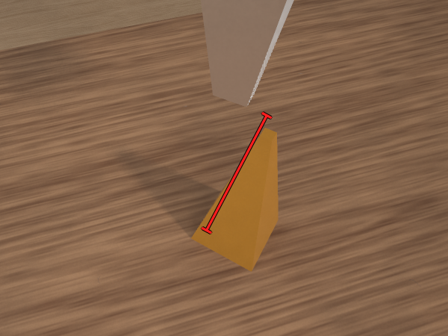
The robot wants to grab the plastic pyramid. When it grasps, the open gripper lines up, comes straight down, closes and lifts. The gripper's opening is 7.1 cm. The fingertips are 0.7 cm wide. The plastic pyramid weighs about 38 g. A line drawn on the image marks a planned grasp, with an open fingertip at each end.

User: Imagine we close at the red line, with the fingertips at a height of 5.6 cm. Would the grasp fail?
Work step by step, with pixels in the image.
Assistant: Open fingertips: (206, 230) and (266, 115)
Way in: clear.
The fingers overlap it by 2.1 cm from their tips.
Width at the pads: 1.4 cm
Once gripped, the pads press on it about 10° from head-on.
Weight: about 38 g
Center of mass: (242, 208), 0.5 cm horizontally from the middle of where it's gripped
The pads can hold that.
Answer: No.
